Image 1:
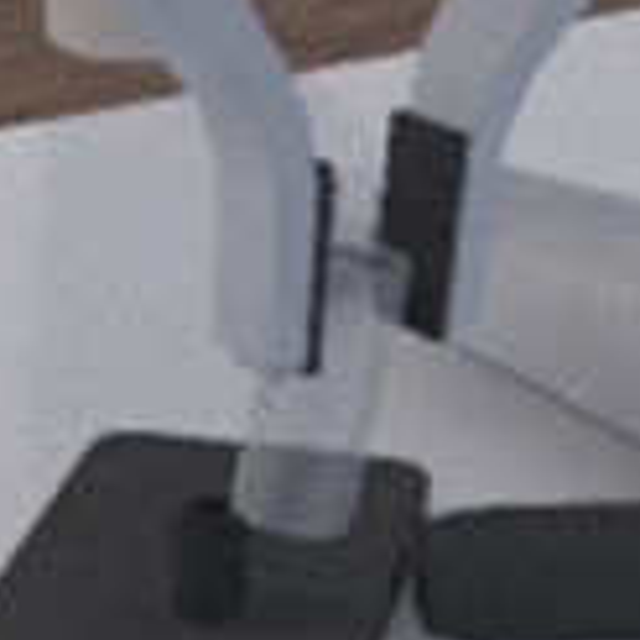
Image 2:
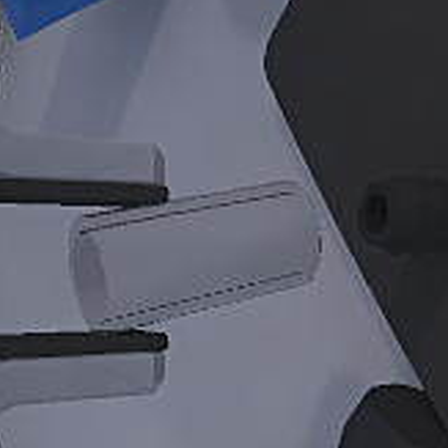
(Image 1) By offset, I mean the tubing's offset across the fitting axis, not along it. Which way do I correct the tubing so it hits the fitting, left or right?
left
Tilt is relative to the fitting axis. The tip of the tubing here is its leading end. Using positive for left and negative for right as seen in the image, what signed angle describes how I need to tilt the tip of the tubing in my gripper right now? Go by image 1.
-9°
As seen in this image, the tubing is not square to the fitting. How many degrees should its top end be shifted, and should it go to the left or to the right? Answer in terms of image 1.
9 degrees, to the left
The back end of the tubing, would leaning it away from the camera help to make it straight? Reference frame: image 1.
No
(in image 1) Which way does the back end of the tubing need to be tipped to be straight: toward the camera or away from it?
The back end needs to be tipped toward the camera.
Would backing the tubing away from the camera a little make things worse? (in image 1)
No
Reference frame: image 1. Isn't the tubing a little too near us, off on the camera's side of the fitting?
Yes
